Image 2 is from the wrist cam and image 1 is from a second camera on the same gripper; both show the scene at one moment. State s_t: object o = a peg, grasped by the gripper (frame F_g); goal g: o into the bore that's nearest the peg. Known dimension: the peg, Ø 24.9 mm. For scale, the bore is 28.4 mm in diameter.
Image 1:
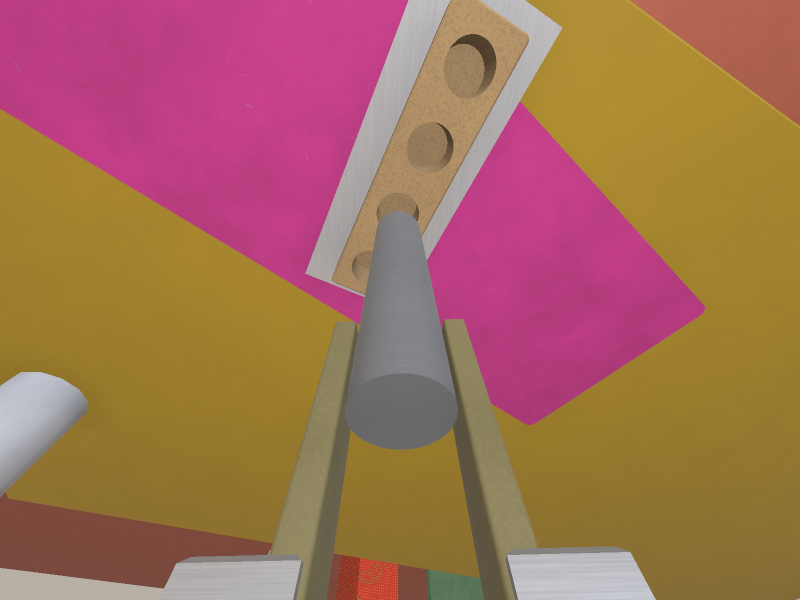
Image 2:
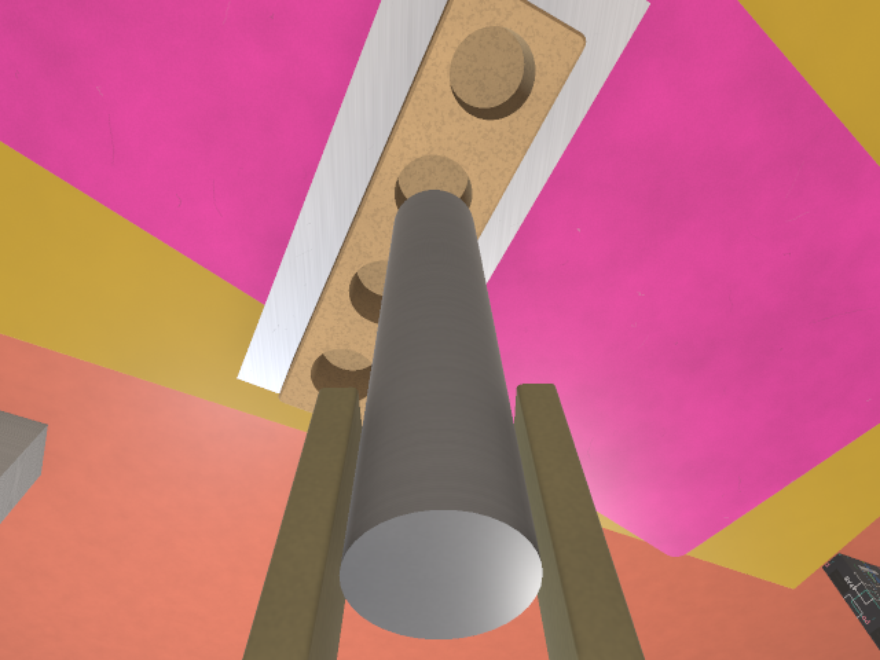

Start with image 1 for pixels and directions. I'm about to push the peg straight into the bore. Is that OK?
Yes. It's lined up and straight, so push it straight in.
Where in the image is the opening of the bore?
(397, 214)
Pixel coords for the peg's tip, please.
(398, 233)
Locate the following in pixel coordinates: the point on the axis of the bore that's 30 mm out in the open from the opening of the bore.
(398, 229)
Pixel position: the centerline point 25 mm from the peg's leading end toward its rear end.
(398, 249)
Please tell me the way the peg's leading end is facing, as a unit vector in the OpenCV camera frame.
[-0.01, -0.49, 0.87]
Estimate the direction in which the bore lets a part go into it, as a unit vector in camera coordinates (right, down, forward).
[-0.02, -0.50, 0.87]
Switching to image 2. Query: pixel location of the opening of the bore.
(433, 194)
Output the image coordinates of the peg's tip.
(434, 229)
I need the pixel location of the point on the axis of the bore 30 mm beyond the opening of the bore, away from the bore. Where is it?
(433, 222)
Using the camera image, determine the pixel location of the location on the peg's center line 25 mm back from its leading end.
(434, 262)
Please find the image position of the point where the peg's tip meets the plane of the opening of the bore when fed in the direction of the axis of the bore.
(433, 194)
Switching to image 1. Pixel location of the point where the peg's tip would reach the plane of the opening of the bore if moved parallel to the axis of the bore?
(397, 214)
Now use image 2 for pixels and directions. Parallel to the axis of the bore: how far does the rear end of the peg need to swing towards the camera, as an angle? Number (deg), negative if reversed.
1
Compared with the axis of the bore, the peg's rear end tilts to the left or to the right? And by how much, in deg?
0 degrees
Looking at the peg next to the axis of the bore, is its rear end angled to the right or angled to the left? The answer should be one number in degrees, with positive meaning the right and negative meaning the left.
0
